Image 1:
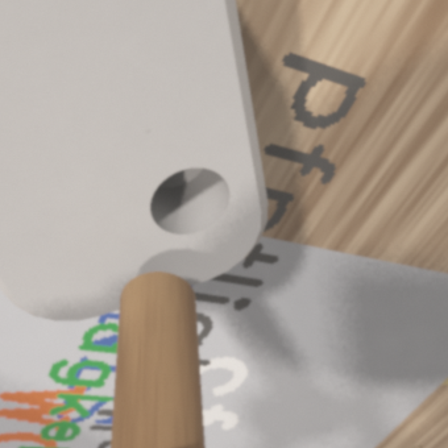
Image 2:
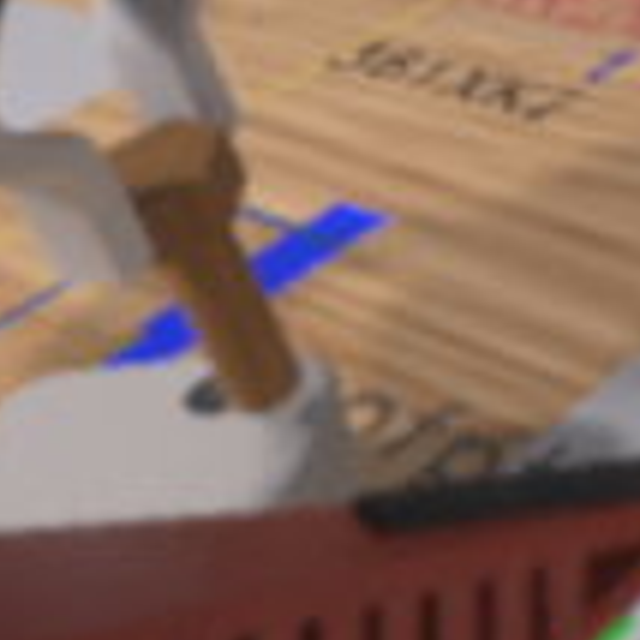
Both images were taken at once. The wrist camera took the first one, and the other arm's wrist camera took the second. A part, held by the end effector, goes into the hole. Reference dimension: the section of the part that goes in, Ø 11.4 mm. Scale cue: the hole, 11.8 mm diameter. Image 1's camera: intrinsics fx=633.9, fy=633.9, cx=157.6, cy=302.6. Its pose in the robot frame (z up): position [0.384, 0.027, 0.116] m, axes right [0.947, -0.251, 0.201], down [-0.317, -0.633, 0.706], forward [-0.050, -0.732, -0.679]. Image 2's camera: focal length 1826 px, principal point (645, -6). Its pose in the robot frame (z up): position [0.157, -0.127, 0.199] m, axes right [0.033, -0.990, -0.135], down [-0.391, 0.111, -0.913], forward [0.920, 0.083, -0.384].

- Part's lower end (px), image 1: (157, 300)
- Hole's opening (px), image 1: (190, 202)
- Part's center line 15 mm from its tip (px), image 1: (157, 376)
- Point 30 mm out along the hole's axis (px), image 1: (253, 362)
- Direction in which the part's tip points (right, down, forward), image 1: [0.00, -0.68, 0.73]
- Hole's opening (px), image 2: (221, 392)
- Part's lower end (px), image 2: (266, 386)
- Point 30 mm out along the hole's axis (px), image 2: (176, 223)
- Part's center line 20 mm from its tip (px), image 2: (216, 287)
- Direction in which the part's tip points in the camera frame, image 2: [0.24, 0.81, 0.53]
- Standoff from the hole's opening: 6.4 mm
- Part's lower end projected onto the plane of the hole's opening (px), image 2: (275, 422)
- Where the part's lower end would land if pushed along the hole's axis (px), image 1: (149, 271)
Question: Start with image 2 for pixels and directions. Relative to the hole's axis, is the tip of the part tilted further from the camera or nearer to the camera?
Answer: Further
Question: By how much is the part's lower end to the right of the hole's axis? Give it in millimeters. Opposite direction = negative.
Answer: 6.5
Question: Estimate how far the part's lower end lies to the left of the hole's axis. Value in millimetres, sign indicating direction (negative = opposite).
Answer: -6.5
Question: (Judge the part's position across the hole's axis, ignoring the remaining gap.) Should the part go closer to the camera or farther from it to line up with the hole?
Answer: Farther
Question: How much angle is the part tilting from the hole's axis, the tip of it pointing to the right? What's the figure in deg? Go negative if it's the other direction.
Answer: 10
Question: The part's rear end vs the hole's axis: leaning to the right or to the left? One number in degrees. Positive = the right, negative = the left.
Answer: -10
